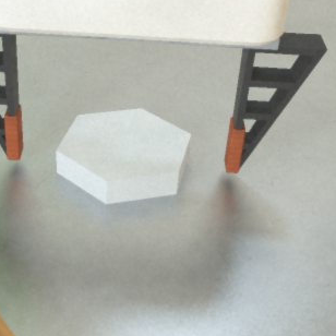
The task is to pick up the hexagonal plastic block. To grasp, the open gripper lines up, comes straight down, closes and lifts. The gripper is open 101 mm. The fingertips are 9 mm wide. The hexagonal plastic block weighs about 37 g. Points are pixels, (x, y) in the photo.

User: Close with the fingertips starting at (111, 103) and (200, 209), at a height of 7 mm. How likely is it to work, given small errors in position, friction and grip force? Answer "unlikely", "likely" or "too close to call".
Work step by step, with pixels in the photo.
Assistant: Way in: clear.
The fingers overlap it by 6 mm from their tips.
Width at the pads: 61 mm
Once gripped, the pads press on it about 5° from head-on.
Weight: about 37 g
Center of mass: (124, 152), 13 mm horizontally from the middle of where it's gripped
The pads can hold that.
Answer: likely
